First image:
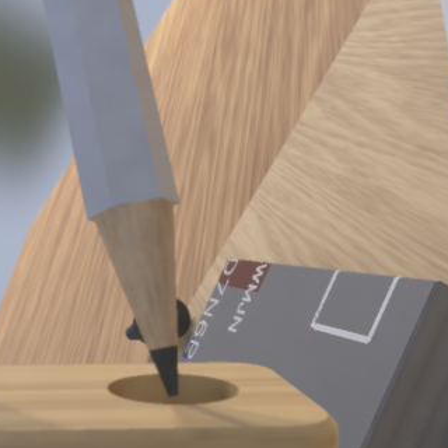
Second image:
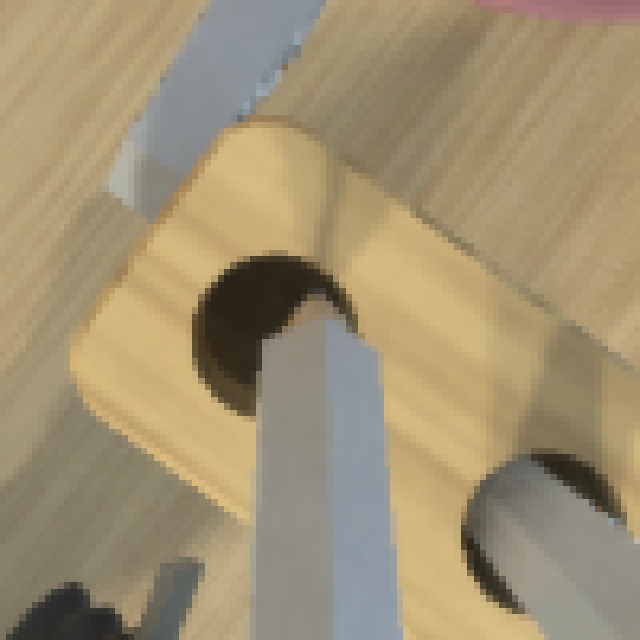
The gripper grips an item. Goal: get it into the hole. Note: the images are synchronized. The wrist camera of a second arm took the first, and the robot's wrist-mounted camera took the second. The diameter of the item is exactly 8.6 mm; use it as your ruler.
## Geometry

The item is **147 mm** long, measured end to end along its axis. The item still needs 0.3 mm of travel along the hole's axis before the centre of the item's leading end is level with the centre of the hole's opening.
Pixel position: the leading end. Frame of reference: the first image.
(173, 396)

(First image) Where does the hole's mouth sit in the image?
(172, 388)

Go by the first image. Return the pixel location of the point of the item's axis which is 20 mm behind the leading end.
(126, 177)

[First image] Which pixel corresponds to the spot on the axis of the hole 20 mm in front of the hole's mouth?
(169, 169)

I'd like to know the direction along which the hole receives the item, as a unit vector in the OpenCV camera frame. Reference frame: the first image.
[0.02, 1.00, 0.01]

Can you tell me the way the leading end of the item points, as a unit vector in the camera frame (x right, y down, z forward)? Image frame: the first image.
[0.18, 0.95, -0.24]

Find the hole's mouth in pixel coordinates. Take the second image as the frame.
(275, 338)

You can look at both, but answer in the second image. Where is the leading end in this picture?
(316, 295)

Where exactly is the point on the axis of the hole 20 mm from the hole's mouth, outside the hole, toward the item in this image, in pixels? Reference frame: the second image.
(276, 349)

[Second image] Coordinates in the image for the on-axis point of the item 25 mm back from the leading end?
(319, 423)

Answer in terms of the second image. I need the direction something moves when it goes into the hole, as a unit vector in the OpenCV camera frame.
[-0.04, -0.05, 1.00]

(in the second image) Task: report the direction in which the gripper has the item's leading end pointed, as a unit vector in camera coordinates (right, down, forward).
[-0.03, -0.35, 0.94]

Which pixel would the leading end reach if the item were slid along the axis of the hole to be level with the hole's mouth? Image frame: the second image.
(316, 295)

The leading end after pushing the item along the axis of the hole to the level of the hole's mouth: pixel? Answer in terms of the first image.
(173, 399)

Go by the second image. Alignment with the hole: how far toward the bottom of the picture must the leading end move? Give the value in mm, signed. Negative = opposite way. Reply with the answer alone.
3.0

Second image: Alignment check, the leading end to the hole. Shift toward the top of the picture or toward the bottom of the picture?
Down

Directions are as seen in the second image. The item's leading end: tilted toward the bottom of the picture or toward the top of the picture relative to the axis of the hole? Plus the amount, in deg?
17° up

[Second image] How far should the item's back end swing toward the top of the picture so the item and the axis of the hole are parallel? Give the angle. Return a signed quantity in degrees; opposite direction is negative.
17

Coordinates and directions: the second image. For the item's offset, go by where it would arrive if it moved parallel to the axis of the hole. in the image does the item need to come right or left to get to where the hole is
left

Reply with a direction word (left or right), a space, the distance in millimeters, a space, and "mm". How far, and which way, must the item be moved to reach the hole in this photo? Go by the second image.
left 2.9 mm
